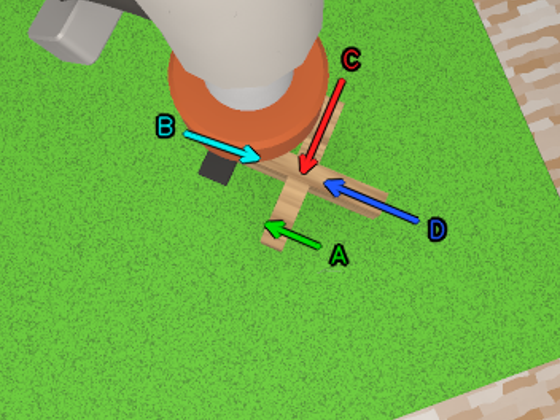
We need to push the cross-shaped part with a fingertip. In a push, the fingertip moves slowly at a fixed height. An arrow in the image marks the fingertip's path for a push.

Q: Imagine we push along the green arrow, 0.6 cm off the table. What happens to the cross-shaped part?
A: It slides, and turns clockwise by about 25° (seen from above).
